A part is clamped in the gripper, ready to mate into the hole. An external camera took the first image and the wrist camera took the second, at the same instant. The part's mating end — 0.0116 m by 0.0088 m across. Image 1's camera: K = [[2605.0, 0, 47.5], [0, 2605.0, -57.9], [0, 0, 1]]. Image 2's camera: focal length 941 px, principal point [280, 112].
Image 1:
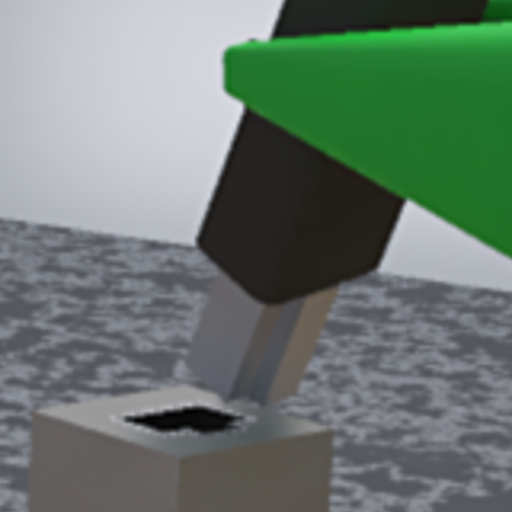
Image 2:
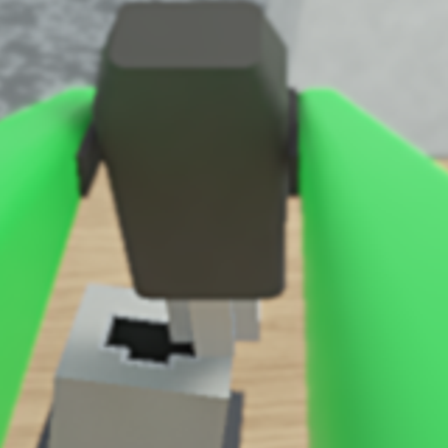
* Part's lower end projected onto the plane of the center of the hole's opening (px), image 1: [240, 409]
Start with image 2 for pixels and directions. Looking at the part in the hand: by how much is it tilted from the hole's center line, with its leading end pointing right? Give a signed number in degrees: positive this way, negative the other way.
8
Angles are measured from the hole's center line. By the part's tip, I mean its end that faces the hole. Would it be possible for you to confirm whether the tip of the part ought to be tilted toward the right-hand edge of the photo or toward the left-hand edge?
It ought to be tilted toward the left-hand edge.
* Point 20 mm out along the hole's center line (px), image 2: [167, 206]
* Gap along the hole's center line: 4.1 mm
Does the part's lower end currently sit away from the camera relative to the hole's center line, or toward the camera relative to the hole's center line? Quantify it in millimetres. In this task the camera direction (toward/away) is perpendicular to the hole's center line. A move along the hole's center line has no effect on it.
Toward, 0.3 mm
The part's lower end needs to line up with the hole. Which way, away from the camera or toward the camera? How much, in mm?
Away, 0.3 mm
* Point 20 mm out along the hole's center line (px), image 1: [193, 223]
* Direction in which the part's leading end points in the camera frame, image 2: [0.00, 0.65, 0.76]
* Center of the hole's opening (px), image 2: [153, 336]
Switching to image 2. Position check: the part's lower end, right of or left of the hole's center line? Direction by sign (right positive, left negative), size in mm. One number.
8.3
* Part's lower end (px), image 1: [242, 370]
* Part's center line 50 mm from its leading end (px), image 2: [190, 62]
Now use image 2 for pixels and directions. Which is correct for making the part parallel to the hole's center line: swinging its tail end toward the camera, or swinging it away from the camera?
Away
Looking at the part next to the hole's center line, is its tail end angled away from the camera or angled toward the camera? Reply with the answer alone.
Toward
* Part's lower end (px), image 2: [217, 319]
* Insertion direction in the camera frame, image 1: [-0.05, 1.00, 0.06]
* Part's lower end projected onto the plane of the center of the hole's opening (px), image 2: [214, 344]
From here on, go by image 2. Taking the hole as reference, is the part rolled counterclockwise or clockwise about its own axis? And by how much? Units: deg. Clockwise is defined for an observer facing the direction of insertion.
Counterclockwise, 3°
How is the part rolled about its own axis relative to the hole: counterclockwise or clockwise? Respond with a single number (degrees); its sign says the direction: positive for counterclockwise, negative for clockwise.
3
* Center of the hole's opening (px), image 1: [182, 419]
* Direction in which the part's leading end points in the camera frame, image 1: [-0.26, 0.84, 0.47]
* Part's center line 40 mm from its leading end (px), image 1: [366, 53]
